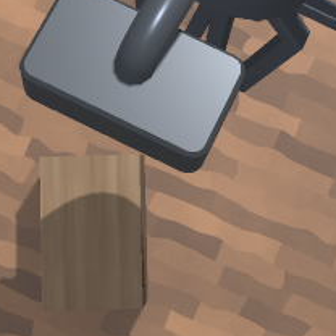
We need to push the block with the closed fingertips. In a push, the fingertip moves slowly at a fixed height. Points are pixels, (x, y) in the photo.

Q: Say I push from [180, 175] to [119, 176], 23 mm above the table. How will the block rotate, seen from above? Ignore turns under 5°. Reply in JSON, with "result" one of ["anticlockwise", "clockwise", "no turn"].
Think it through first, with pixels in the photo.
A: In the photo, it goes mostly left.
The center of mass is at [95, 230].
The push's line passes above the center of mass.
Pushing left, above the center of mass, turns it counterclockwise.
Answer: {"result": "anticlockwise"}
